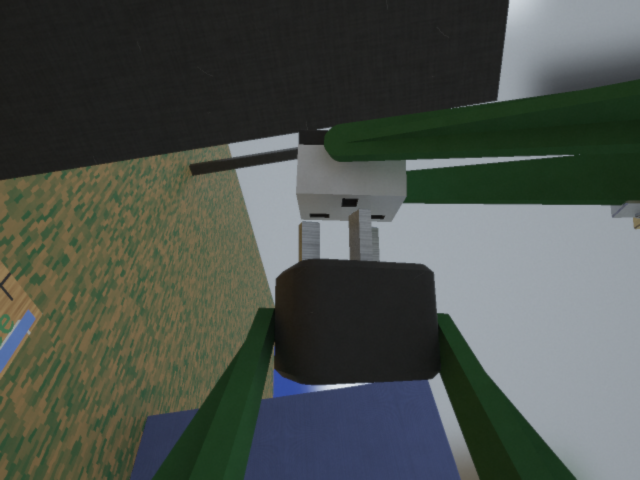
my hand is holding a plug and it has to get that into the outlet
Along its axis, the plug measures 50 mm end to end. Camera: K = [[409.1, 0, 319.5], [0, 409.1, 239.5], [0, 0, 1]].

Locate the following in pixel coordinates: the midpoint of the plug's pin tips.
(349,217)

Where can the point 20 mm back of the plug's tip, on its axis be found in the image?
(351,278)

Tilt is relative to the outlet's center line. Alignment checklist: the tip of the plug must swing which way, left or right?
right

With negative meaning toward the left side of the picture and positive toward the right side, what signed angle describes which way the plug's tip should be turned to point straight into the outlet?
+2°

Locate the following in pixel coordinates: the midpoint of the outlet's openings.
(348,209)

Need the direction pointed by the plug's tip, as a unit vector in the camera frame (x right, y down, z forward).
[-0.01, -0.97, 0.22]

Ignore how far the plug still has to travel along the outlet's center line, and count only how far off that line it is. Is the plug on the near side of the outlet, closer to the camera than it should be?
Yes

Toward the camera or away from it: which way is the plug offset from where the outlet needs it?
Toward

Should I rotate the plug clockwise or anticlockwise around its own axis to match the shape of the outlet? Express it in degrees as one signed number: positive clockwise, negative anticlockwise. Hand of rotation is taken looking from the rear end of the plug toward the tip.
-20

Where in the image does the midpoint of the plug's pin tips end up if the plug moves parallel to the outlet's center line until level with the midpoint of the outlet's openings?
(350,192)
